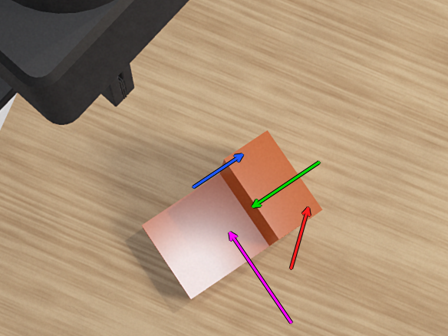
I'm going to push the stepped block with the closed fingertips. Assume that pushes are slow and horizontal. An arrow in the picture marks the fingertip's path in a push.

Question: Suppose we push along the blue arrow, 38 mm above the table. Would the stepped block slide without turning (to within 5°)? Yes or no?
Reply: No
